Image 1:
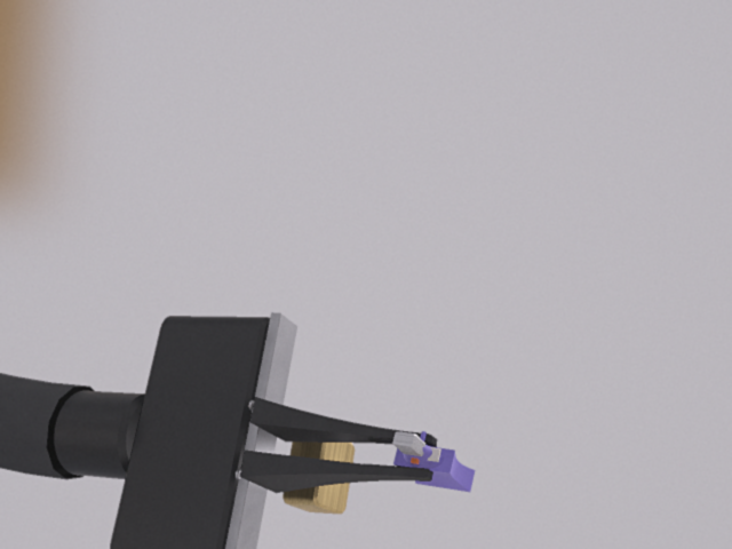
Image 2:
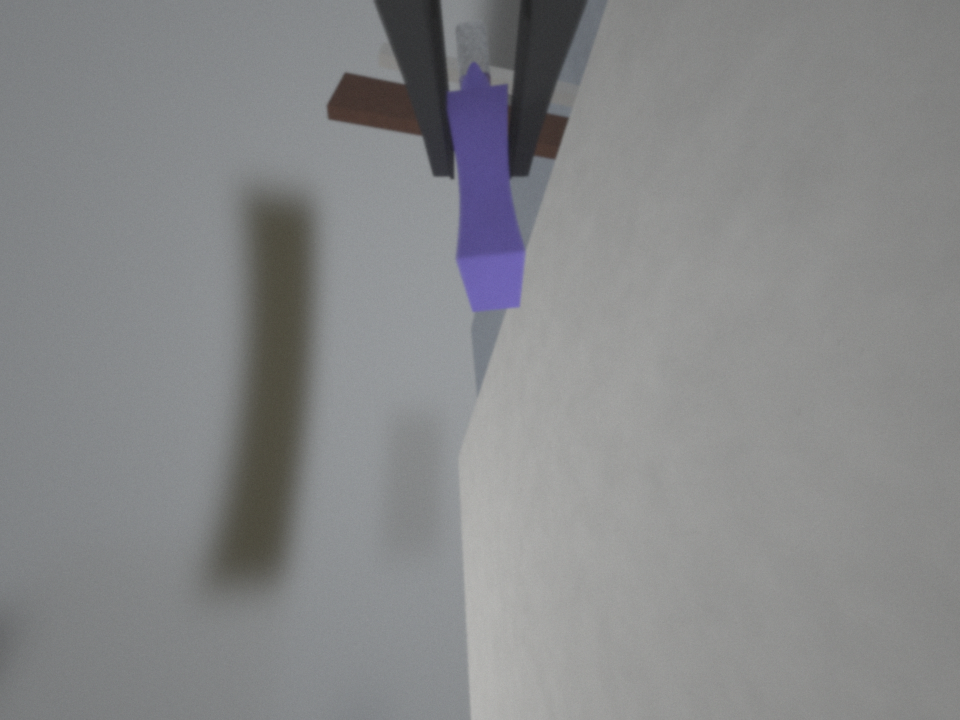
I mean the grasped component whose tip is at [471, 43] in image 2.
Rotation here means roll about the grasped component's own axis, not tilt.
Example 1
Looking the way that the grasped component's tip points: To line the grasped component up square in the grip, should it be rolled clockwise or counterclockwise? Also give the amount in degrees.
4.0 degrees clockwise
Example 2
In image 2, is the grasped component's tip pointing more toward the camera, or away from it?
away
